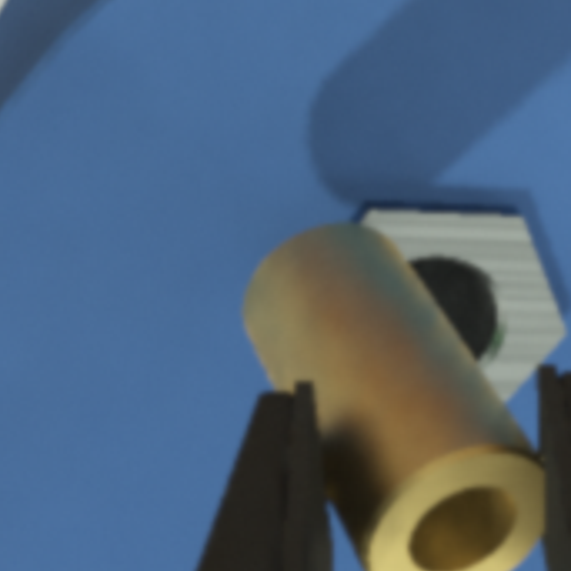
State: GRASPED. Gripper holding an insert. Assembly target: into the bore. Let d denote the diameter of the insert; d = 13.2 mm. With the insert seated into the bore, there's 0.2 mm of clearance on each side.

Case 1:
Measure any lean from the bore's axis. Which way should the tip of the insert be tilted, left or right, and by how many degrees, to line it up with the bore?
Right, 7 degrees
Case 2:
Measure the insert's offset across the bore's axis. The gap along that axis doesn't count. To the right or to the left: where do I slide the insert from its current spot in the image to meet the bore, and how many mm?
To the right, 6 mm
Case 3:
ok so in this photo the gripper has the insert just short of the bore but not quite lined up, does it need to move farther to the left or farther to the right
farther to the right
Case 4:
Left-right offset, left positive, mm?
6 mm
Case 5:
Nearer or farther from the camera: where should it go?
farther
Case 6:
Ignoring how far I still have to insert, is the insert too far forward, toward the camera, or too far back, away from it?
It's too far forward.
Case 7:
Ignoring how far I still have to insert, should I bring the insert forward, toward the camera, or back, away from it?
I should bring it back.
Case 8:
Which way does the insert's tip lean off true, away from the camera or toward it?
Toward
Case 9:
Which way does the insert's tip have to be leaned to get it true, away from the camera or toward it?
Away
